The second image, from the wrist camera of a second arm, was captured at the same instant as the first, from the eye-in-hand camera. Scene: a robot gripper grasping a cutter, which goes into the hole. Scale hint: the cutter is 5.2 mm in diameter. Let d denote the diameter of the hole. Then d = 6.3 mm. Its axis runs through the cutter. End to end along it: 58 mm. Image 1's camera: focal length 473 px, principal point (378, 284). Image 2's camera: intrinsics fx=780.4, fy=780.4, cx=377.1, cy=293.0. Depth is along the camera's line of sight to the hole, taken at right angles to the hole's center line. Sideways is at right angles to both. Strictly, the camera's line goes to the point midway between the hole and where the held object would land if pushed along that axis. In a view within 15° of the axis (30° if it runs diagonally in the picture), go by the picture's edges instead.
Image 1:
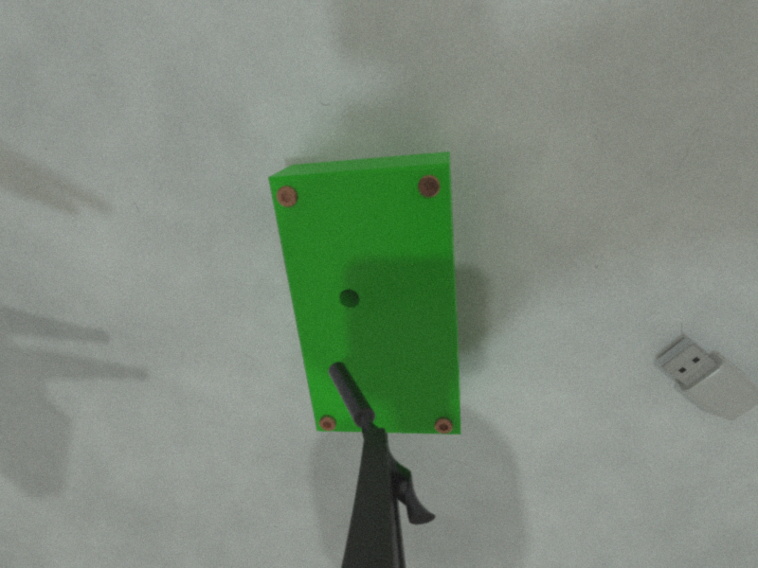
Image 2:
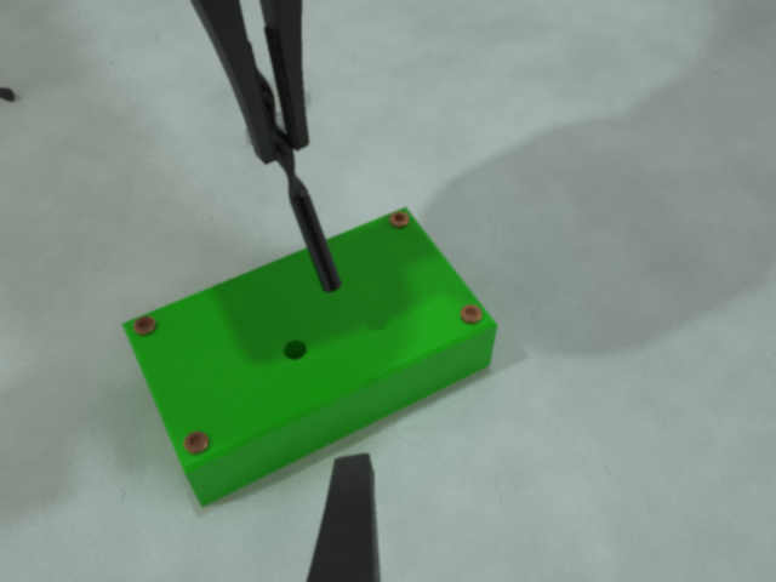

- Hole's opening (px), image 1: (349, 298)
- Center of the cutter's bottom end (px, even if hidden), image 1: (337, 369)
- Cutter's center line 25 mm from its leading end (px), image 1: (364, 417)
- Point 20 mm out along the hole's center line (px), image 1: (333, 330)
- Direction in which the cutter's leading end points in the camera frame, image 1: [-0.34, -0.29, 0.90]
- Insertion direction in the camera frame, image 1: [0.15, -0.40, 0.91]
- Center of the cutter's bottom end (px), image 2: (332, 288)
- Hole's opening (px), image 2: (295, 349)
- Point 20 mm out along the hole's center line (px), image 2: (287, 305)
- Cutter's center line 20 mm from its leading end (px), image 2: (307, 218)
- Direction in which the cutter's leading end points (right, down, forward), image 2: [0.28, 0.84, 0.45]
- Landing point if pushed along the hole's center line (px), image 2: (337, 333)
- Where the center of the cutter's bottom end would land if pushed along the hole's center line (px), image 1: (351, 333)

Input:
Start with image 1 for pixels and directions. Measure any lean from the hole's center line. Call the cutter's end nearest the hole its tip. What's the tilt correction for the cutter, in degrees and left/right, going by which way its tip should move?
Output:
24° right

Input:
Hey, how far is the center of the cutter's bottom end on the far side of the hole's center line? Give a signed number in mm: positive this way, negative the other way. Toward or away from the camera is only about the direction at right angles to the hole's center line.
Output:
11.3

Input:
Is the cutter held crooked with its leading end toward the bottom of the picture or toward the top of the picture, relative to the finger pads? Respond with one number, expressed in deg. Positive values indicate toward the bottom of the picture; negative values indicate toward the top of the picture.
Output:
0

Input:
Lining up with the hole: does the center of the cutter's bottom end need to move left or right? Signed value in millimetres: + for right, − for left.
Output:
-5.3

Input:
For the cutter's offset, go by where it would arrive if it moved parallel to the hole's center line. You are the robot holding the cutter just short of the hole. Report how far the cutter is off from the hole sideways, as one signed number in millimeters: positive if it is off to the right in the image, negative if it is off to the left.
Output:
+5.3 mm

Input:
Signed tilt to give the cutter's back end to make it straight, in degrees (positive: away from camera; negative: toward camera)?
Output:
+17°

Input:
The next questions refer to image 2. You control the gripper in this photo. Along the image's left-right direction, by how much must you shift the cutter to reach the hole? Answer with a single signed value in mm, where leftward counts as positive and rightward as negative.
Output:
+12.0 mm

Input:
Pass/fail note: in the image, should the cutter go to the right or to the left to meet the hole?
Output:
To the left
